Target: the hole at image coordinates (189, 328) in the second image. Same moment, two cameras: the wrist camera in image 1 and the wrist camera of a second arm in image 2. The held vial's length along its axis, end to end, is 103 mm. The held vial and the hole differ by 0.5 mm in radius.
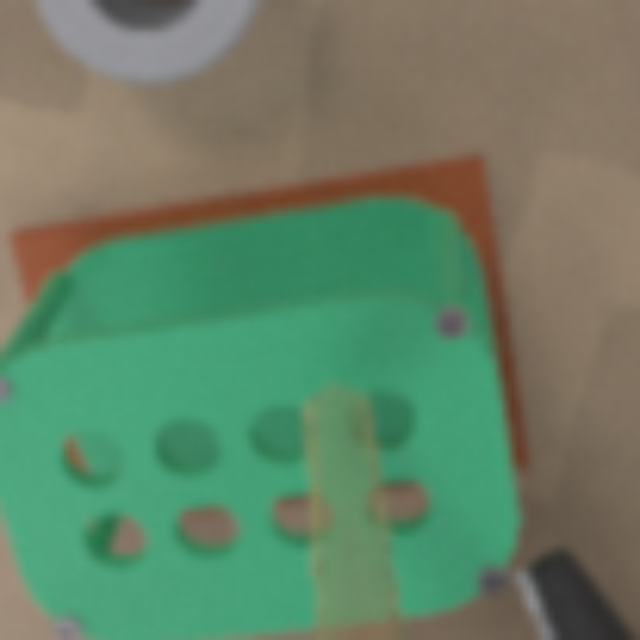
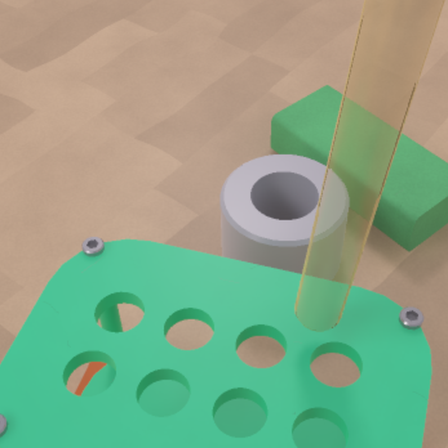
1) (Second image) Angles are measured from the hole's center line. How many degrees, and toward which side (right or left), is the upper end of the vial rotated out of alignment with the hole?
4° to the right

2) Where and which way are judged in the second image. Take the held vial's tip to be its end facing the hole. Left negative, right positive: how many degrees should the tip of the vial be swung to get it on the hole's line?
4°

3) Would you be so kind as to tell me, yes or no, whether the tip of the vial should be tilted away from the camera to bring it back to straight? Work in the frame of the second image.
No

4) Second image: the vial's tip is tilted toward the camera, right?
no

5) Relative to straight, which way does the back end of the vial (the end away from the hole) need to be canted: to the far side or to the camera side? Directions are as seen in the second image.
Far side

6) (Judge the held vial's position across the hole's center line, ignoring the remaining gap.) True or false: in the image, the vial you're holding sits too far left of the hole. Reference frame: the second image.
False

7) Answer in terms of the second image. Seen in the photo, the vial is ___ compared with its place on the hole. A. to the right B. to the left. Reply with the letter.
A
